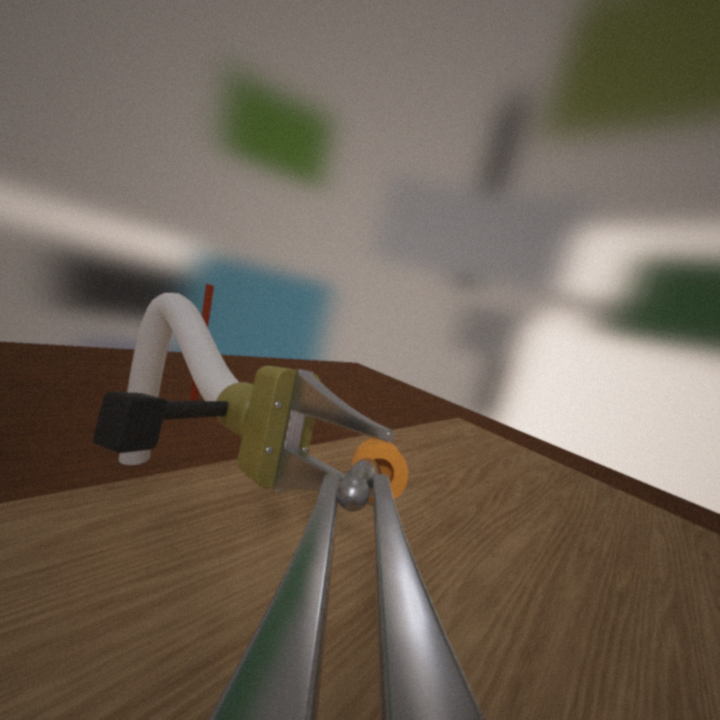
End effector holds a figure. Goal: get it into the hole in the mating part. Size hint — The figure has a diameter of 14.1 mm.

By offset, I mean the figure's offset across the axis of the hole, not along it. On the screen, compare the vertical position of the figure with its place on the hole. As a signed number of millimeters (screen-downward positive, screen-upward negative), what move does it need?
+1.0 mm
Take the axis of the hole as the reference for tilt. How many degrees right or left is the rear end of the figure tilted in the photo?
11° left.
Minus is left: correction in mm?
6.3 mm
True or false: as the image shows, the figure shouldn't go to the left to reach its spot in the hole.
True
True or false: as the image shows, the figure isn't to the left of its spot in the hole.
False
